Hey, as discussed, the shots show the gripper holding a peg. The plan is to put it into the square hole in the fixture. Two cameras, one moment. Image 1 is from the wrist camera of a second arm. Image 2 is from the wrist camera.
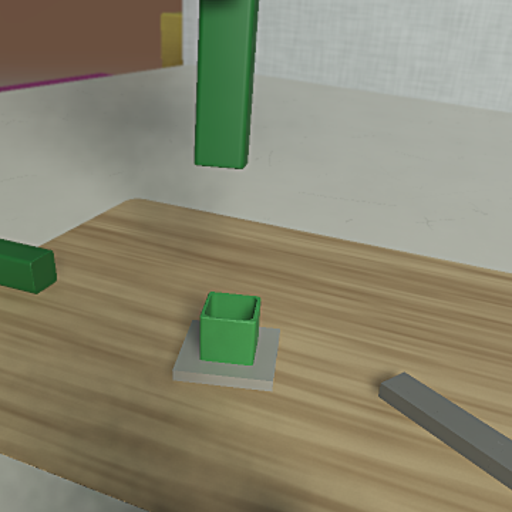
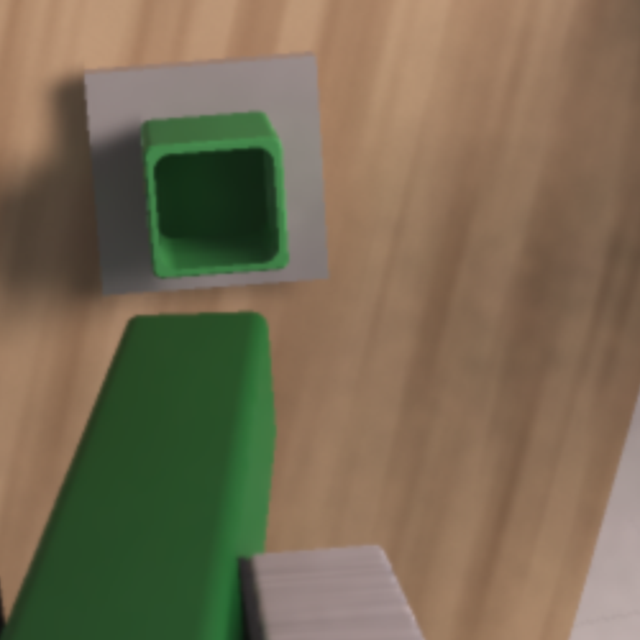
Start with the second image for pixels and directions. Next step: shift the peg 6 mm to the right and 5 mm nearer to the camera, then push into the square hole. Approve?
No. Swing the peg's back end 8.9 degrees to the right, pivoting on its leading end. Then make that move, and push it straight in.
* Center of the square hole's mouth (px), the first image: [231, 306]
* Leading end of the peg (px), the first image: [221, 164]
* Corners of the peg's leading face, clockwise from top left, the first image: [192, 165], [201, 159], [248, 163], [243, 169]
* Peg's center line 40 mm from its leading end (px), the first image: [229, 18]
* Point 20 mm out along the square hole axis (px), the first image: [233, 252]
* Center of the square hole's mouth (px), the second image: [216, 208]
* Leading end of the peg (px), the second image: [200, 379]
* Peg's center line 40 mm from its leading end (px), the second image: [155, 571]
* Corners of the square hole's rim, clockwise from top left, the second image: [152, 155], [273, 145], [280, 261], [161, 270]
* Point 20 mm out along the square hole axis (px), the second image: [229, 252]
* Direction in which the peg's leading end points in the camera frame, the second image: [0.17, -0.19, 0.97]
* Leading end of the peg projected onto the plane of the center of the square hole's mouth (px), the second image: [178, 250]
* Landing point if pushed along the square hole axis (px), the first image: [218, 296]
